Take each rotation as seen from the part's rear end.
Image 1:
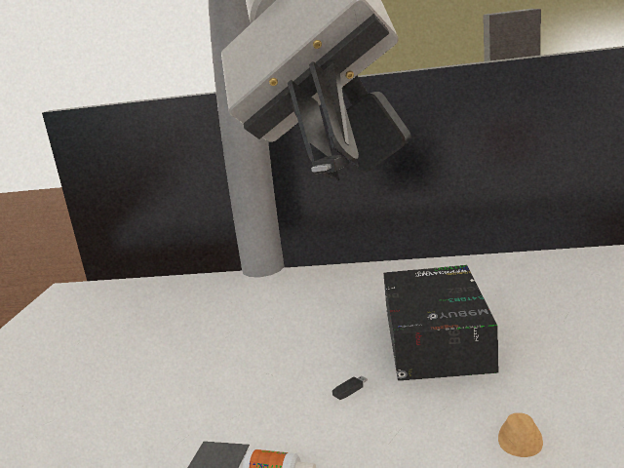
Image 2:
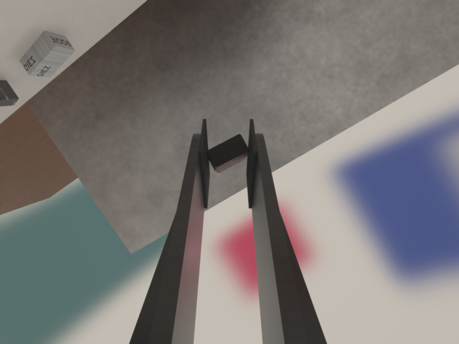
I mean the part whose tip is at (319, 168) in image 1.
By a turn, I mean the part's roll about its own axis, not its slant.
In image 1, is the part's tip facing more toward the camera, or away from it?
toward

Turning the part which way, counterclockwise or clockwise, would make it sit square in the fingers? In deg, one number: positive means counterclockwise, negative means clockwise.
-28

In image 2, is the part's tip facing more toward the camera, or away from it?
away
